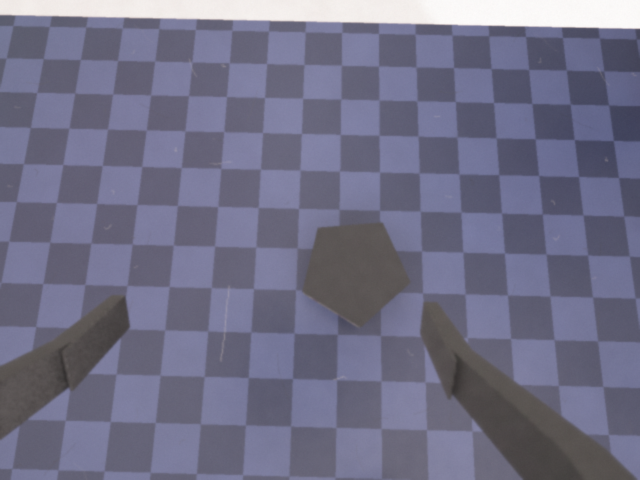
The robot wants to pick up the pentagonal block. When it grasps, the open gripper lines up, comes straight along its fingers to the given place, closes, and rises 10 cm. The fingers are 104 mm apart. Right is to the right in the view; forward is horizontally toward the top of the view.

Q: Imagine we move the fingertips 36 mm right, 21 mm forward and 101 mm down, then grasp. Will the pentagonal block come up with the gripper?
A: Yes.

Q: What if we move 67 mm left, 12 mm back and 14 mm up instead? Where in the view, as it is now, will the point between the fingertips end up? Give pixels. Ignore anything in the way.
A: (55, 352)

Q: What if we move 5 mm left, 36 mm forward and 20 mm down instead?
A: (269, 228)
